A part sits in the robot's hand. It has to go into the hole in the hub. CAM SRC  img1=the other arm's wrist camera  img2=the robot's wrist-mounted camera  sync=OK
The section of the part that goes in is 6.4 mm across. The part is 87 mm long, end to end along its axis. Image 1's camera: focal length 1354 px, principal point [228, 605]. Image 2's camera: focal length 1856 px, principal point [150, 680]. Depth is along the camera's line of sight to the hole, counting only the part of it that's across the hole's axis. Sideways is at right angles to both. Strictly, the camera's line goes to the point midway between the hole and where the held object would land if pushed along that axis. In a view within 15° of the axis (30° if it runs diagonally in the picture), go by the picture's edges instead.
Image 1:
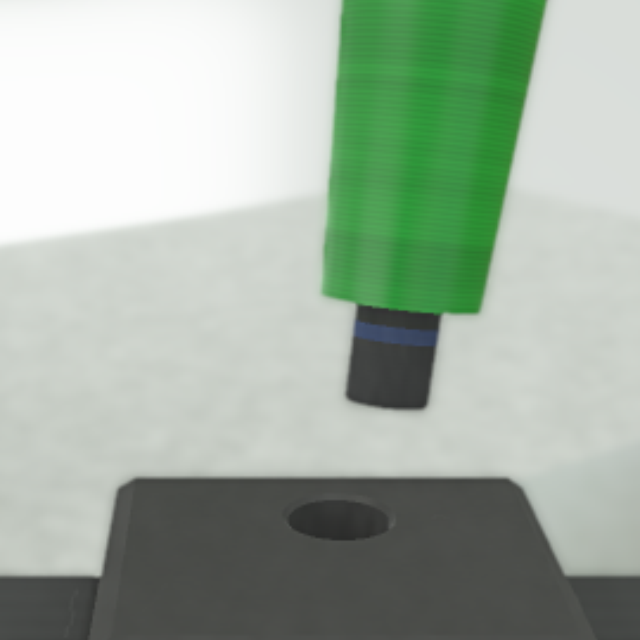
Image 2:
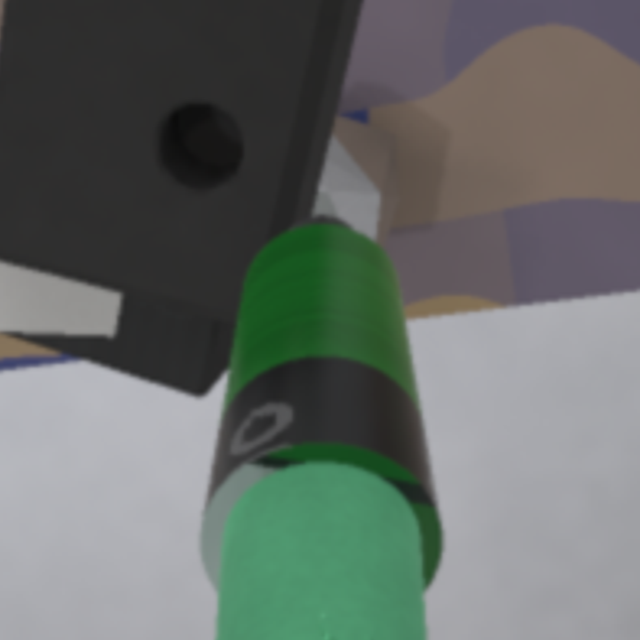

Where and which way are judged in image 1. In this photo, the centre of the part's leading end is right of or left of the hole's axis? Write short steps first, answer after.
Tip at [385, 403], hole at [338, 515]
Gap along the axis ≈ 3.9 mm
Pushed straight in, it lands at [382, 451]
Its miss has a component of 40.5 px right
Scale that way ≈ 13.79 px/mm
Offset = 40.5 / 13.79 = 2.9 mm
Answer: right

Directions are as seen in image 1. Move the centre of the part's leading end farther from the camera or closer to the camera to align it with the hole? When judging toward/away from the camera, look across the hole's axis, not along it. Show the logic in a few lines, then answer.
Image 1: tip at [385, 403], hole at [338, 515]
Image 2: tip at [321, 250], hole at [200, 148]
Let g be the gap along the axis, d the offset away from image 1's camera, and s the offset to the right in image 1
s ≈ 2.9 mm
In image 1 it looks 8.6 mm out along the axis: 0.91 g + 0.42 d - 0.01 s = 8.6
In image 2 it looks 12.5 mm across the axis (right is positive): 0.95 d + 0.33 s = 12.5
Solving: g = 3.9 mm, d = 12.2 mm
Answer: closer

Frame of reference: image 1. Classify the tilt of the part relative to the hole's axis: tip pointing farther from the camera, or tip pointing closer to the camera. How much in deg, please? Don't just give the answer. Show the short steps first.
If it were straight, the part would be seen about 70° from end-on
It's seen about 82° from end-on
Its back end leans 82 - 70 = 12° farther from the camera, so its tip points closer to the camera
Answer: closer, 12°

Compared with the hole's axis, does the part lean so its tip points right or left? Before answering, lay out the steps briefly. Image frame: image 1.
Tip at [385, 403]
20 mm back along its center line: [425, 123]
If it were straight, that would be at [402, 125]
The difference has a component of 24.7 px right
At about 14.48 px/mm, that's 24.7 / 14.48 = 1.7 mm
Its back end leans asin(1.7 / 20) = 5° that way, so its tip points left
Answer: left

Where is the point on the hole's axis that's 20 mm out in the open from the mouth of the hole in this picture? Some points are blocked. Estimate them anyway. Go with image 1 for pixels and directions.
[351, 221]

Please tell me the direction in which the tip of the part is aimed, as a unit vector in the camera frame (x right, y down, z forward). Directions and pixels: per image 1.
[-0.11, 0.95, 0.30]

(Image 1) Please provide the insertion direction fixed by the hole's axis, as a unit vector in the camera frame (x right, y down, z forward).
[0.00, 0.88, 0.48]

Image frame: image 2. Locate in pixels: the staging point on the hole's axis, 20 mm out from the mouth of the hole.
[140, 227]

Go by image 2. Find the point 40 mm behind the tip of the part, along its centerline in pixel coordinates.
[320, 545]

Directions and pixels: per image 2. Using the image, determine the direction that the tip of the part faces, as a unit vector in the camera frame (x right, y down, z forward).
[0.07, -0.64, 0.76]

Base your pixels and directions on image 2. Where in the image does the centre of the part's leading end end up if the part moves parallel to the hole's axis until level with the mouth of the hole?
[329, 234]

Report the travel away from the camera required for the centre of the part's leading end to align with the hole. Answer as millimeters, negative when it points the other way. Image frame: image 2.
-0.3
